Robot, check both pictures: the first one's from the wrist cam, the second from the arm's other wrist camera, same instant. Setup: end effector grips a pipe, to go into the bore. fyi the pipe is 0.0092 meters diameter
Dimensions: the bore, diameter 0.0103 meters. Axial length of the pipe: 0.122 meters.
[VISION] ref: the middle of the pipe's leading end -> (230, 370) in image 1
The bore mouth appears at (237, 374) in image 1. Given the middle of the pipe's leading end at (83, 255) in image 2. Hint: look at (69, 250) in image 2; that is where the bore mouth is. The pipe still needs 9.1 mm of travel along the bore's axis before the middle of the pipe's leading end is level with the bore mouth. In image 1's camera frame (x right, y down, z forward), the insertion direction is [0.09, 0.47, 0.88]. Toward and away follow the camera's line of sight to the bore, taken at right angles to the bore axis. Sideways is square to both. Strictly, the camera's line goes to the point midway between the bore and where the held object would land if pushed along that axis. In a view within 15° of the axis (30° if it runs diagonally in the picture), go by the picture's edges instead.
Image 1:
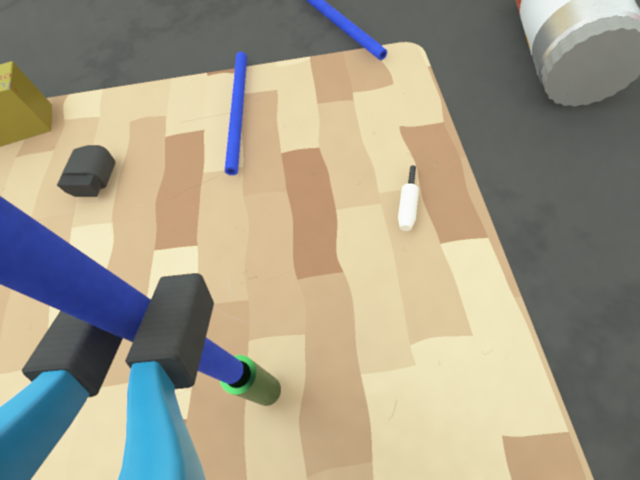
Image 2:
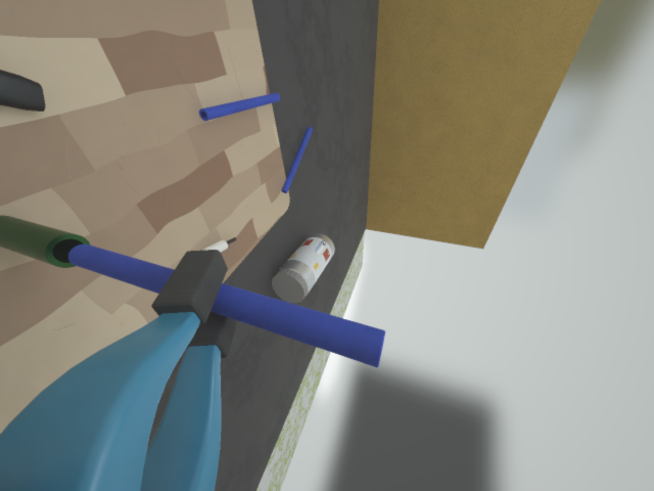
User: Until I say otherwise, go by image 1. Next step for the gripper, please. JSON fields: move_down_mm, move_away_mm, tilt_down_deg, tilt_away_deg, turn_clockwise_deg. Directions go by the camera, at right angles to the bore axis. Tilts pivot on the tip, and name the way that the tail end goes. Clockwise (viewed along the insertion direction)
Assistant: {"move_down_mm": 0.0, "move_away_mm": 0.0, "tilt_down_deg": 0, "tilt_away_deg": 0, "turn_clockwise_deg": 0}
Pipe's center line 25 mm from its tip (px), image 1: (206, 356)
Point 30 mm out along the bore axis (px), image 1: (210, 359)
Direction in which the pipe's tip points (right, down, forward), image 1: [0.09, 0.47, 0.88]
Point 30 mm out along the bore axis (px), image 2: (118, 265)
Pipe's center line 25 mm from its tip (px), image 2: (125, 268)
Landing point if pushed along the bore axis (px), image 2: (69, 251)
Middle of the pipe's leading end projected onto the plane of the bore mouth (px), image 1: (237, 374)
